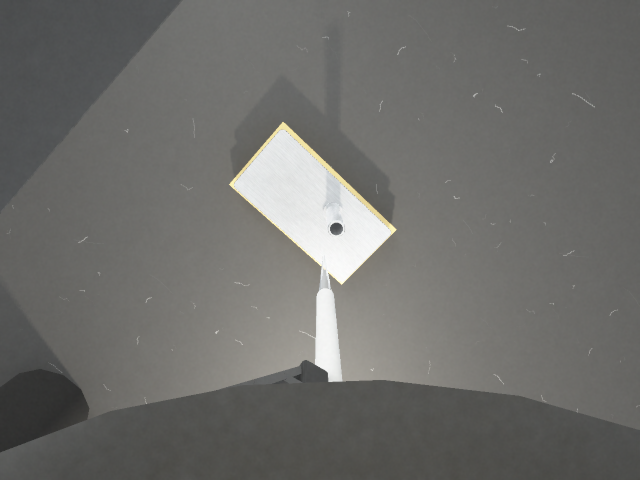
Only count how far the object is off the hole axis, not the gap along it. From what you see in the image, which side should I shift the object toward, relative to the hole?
The right
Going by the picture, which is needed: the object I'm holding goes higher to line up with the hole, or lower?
higher
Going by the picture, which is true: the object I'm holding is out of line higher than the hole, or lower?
lower
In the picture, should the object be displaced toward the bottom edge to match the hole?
No
